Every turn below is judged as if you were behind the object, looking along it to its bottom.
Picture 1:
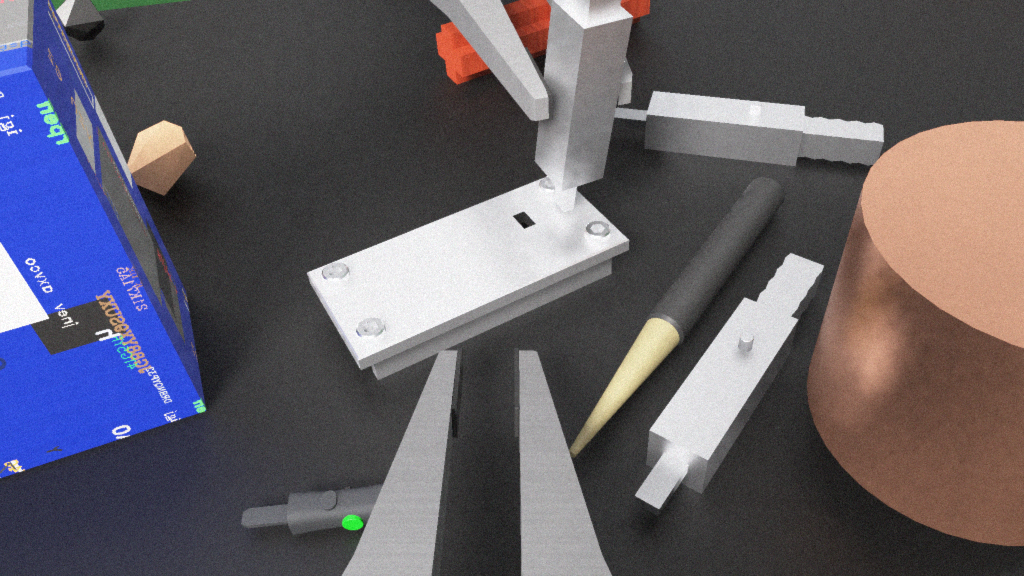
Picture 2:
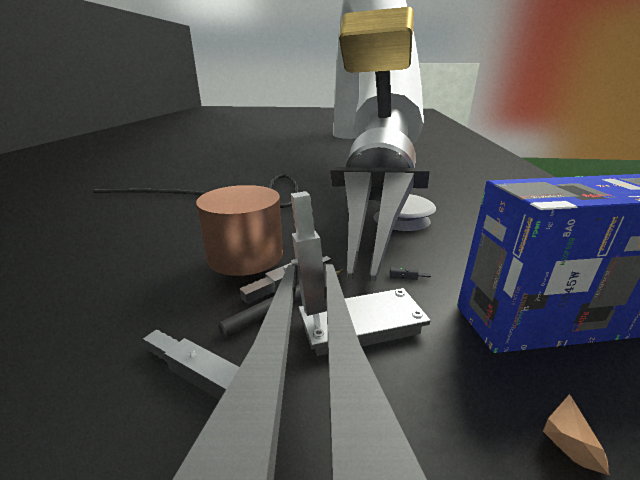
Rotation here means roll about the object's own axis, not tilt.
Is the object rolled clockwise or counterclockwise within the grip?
Counterclockwise
